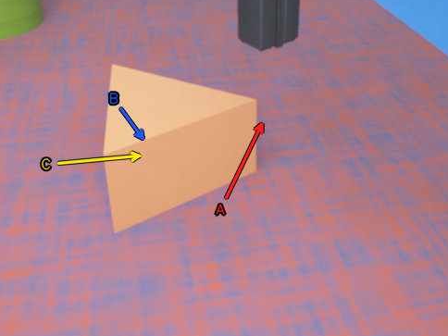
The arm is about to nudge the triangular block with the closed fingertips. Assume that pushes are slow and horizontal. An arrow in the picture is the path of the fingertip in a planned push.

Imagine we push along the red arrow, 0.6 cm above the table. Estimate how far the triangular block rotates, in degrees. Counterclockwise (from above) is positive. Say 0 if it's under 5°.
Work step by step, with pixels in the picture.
The push goes from [226, 197] to [261, 124].
In the picture, it goes mostly up.
The center of mass is at [160, 138]. Projected to the push's height, it's at [162, 161].
The push's line passes right of the center of mass.
Pushing up, right of the center of mass, turns it counterclockwise.
Answer: 31
